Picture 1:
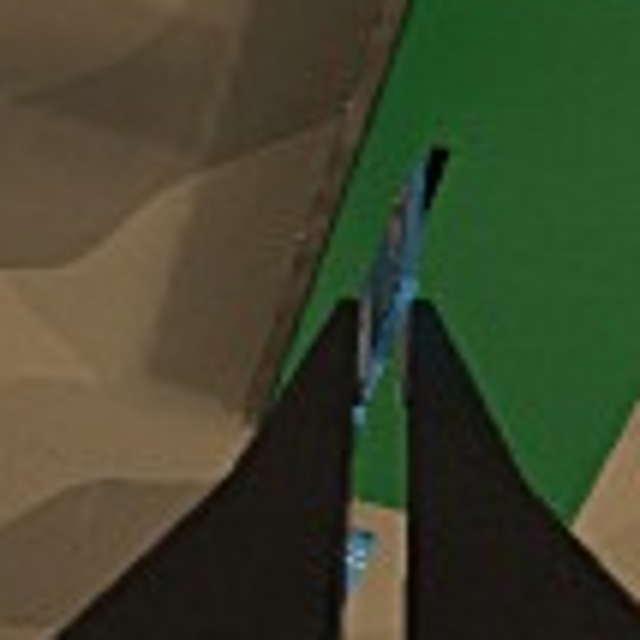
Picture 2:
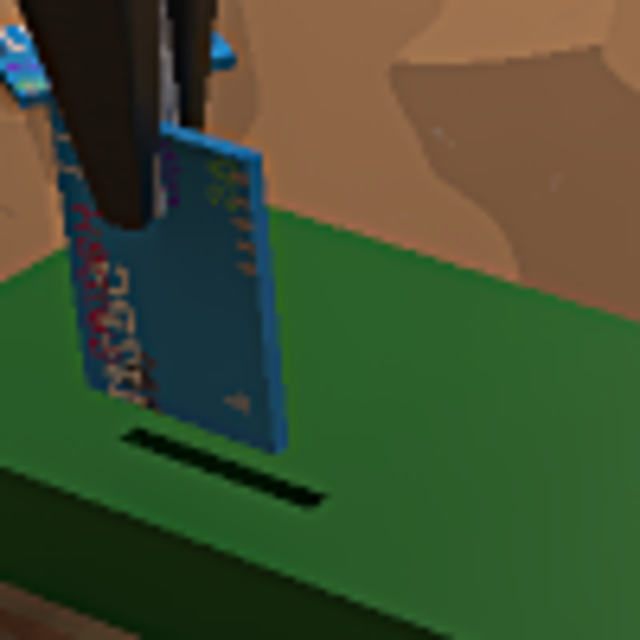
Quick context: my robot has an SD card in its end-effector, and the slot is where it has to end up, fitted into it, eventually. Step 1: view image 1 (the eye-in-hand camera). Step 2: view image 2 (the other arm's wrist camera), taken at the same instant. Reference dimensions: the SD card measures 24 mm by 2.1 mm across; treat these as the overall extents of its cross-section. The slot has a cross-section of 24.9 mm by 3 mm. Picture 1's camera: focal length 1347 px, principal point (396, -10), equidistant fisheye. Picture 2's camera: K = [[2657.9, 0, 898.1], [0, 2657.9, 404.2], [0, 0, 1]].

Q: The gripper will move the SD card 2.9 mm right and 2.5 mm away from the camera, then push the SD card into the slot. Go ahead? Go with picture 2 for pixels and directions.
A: Yes. It's already straight, so go ahead.
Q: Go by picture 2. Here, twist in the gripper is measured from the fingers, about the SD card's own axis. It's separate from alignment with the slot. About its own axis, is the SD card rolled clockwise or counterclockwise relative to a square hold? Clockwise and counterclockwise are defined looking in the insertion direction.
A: Clockwise
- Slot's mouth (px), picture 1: (416, 215)
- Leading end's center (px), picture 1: (391, 231)
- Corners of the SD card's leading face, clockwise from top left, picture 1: (410, 161), (424, 166), (373, 296), (360, 292)
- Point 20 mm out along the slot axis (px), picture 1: (412, 282)
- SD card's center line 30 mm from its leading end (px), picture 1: (381, 343)
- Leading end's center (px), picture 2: (186, 417)
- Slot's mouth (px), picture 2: (222, 467)
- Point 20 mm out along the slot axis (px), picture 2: (203, 295)
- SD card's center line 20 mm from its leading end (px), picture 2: (165, 238)
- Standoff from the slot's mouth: 8.0 mm
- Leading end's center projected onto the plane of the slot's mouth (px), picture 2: (194, 484)
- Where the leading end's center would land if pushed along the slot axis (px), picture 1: (393, 205)
